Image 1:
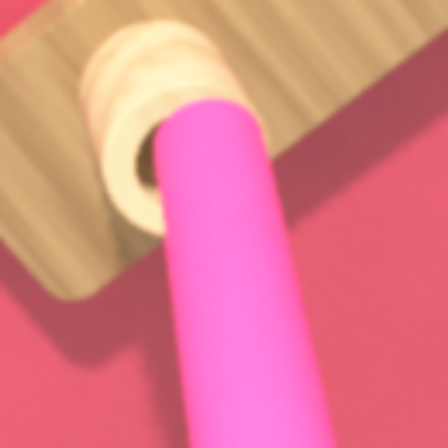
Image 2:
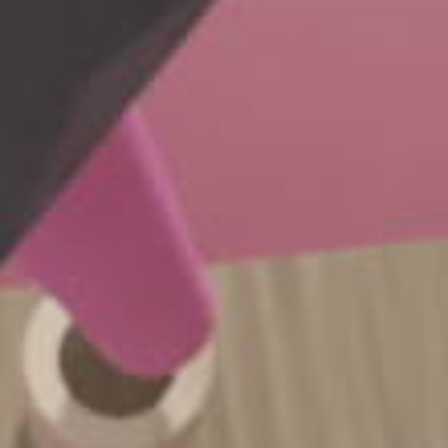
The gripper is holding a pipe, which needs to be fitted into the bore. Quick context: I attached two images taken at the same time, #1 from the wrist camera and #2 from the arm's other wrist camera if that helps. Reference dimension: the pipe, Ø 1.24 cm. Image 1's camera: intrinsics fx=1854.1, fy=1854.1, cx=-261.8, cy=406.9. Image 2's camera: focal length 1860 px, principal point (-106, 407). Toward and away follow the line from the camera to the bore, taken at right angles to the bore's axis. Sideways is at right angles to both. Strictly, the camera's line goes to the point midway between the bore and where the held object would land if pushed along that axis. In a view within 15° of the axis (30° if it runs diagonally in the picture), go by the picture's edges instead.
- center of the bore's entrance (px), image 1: (187, 161)
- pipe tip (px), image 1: (208, 147)
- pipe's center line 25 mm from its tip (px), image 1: (228, 254)
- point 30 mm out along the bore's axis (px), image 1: (230, 251)
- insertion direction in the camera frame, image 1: [0.06, -0.44, 0.90]
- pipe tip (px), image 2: (152, 315)
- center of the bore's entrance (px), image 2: (117, 358)
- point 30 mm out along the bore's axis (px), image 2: (126, 284)
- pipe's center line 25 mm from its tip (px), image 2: (124, 271)
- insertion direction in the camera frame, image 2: [0.09, 0.19, 0.98]
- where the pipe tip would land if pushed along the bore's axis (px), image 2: (149, 331)
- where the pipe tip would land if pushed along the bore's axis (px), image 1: (198, 128)

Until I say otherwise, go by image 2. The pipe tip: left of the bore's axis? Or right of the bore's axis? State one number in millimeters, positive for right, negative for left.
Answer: 3.3

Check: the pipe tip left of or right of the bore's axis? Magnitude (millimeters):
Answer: 3.3 mm right

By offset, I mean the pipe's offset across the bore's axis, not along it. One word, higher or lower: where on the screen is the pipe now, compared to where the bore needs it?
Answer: higher

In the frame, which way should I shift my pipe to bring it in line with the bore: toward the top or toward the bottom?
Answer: bottom

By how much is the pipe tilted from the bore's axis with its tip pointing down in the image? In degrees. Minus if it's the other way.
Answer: -5

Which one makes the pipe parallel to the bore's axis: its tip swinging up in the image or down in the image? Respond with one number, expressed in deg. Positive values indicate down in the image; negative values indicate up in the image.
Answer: 5

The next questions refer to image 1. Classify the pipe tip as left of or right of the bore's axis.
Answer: right

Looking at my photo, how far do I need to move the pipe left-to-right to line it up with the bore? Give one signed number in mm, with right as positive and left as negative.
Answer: -3.0 mm
